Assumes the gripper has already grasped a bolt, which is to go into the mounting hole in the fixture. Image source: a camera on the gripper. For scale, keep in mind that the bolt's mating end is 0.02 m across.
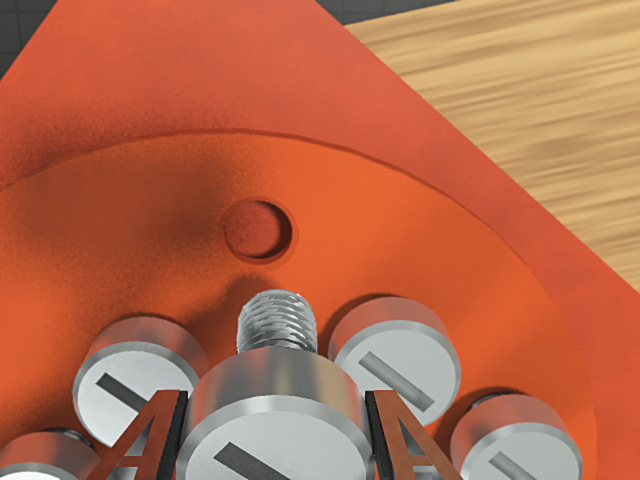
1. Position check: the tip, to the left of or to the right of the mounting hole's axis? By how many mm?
7.0 mm right

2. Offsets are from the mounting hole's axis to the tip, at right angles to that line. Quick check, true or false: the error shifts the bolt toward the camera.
False

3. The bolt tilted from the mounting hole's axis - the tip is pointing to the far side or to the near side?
Near side

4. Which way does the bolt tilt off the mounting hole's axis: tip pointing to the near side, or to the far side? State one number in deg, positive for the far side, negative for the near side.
-5.1
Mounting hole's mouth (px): (258, 235)
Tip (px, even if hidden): (277, 320)
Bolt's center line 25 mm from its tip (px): (276, 378)
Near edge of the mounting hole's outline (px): (260, 202)
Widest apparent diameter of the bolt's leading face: 70 px
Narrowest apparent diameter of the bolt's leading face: 60 px
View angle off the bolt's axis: 31.6°
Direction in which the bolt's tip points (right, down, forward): [-0.04, -0.43, 0.90]
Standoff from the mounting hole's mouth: 43.7 mm
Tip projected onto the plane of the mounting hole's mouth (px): (279, 257)
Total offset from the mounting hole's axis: 9.7 mm
